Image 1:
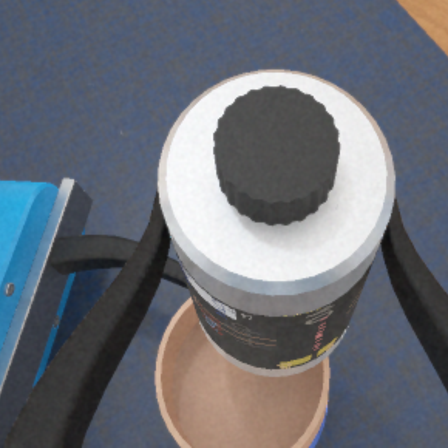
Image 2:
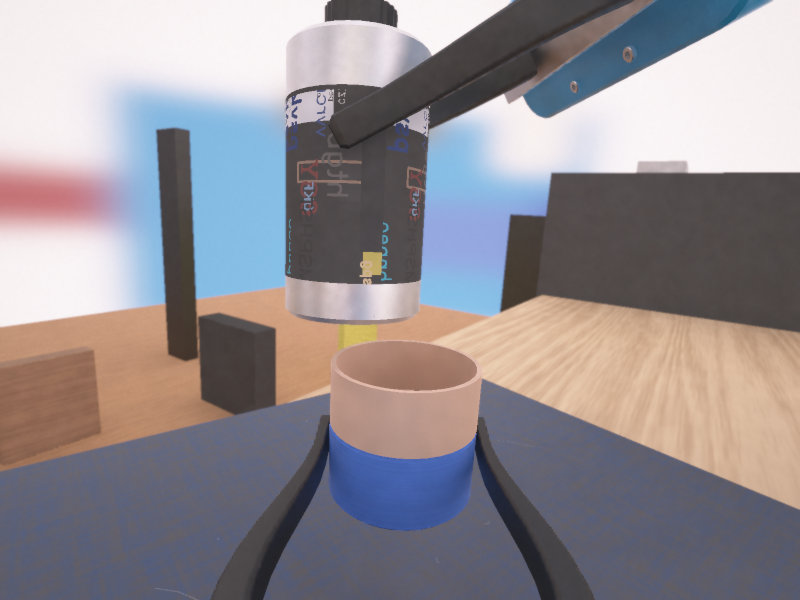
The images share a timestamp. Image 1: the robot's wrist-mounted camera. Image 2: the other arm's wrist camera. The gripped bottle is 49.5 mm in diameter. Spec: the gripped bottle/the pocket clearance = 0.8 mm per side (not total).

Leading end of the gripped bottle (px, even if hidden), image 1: x=273, y=288
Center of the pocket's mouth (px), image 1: x=241, y=367
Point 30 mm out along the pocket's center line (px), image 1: x=232, y=347
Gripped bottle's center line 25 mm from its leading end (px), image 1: x=274, y=263
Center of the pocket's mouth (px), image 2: x=406, y=362
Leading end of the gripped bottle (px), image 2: x=353, y=312
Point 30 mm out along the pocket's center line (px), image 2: x=411, y=281
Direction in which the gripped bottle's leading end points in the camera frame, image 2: [-0.04, 0.99, 0.16]
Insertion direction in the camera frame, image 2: [-0.05, 0.97, 0.22]
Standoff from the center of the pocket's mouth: 15.8 mm
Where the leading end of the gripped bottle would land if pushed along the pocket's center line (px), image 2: x=351, y=352
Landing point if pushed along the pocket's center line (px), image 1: x=276, y=301
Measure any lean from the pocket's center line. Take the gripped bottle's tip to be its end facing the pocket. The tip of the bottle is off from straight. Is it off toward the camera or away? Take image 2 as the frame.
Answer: toward
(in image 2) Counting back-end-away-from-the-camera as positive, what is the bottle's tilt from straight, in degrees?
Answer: 3.3 degrees
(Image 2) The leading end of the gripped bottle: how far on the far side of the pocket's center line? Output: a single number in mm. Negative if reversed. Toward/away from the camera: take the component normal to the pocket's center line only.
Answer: 8.7
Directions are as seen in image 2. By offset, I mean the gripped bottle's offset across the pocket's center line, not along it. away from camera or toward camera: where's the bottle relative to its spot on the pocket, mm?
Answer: away from camera, 8.7 mm
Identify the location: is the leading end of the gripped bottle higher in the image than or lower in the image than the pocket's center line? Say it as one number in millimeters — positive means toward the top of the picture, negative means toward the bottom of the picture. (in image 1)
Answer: 19.3
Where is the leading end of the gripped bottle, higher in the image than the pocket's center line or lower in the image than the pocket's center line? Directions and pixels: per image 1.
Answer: Higher
